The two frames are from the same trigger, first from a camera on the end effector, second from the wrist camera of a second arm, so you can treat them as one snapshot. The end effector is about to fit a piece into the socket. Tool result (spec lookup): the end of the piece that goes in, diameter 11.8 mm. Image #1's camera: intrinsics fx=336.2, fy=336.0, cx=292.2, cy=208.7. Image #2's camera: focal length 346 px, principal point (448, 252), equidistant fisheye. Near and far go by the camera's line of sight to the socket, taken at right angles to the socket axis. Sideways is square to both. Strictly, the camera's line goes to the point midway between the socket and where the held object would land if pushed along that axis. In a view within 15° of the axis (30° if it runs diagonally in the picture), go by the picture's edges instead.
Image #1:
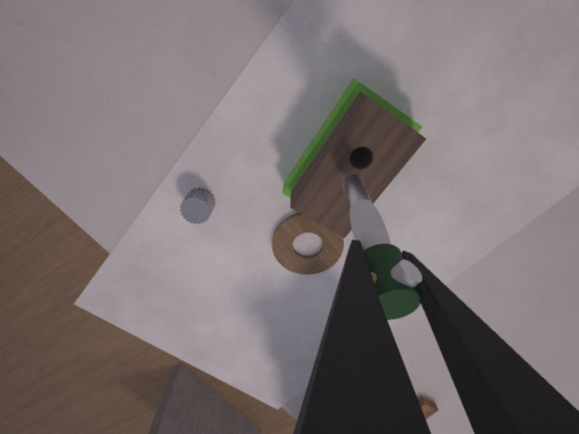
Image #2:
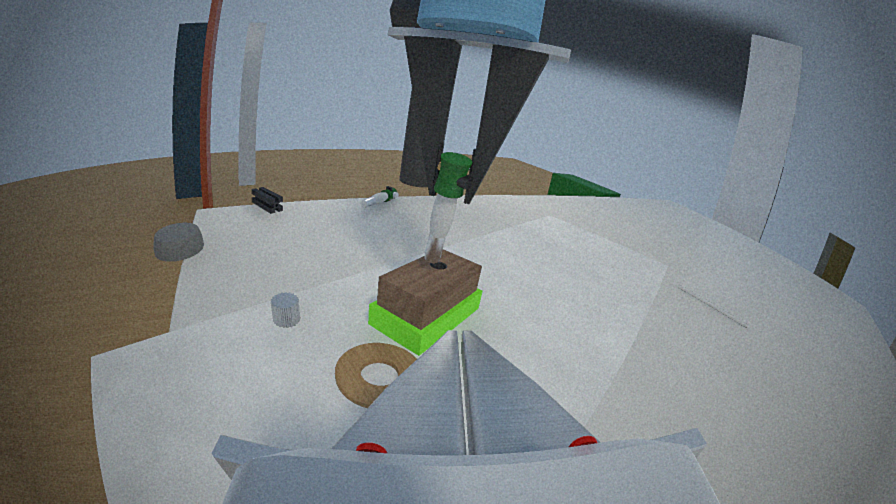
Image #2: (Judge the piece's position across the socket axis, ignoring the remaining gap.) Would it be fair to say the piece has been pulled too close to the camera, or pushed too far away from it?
pulled
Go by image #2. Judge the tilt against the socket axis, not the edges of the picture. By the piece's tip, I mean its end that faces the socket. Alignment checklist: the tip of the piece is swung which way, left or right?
left
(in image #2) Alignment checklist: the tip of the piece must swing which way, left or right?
right
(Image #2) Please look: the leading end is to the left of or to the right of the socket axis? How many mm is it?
left, 5.5 mm
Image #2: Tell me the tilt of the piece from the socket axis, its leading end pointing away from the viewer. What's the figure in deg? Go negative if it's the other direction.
13
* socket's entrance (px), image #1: (361, 158)
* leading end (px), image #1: (352, 182)
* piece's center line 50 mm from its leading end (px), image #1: (375, 248)
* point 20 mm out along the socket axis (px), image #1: (368, 170)
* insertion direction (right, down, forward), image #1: [0.00, -0.46, 0.89]
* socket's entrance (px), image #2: (438, 265)
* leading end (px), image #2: (432, 258)
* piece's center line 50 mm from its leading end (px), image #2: (446, 199)
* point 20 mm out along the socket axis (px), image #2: (442, 241)
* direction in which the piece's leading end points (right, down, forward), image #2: [-0.21, 0.77, 0.60]
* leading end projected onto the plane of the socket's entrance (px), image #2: (430, 270)
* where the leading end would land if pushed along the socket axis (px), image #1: (349, 175)
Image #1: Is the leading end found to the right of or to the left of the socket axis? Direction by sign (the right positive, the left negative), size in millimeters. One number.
-10.0
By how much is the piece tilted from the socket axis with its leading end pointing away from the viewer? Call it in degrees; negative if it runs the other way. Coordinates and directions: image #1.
-13
